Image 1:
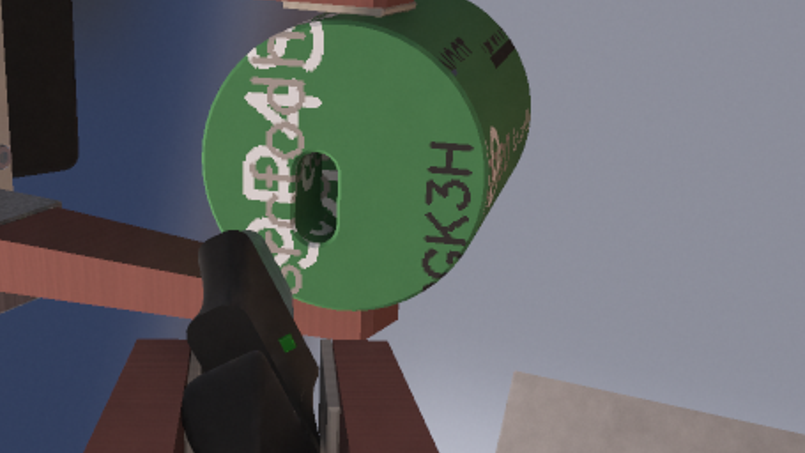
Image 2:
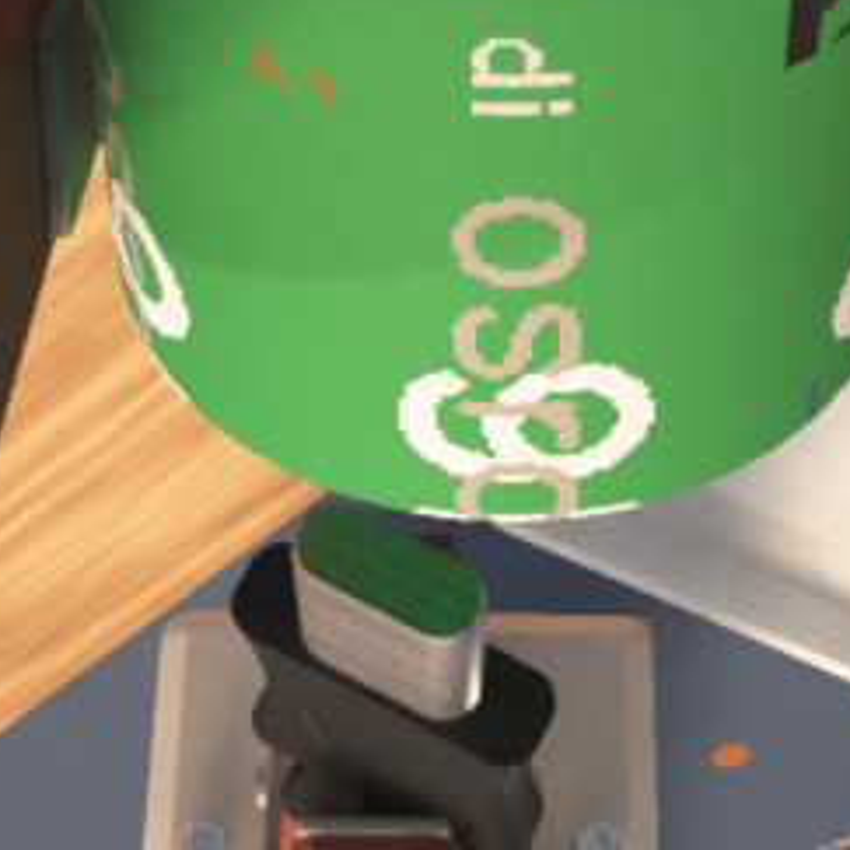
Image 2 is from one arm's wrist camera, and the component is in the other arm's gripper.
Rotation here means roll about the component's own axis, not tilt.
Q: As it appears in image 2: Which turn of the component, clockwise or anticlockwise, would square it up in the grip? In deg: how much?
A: anticlockwise, 26.9°
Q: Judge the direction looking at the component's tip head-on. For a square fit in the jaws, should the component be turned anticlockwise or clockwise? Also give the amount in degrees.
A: anticlockwise, 26.9°
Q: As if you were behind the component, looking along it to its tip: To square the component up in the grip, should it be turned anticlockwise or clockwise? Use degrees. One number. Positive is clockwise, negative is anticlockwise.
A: 26.9
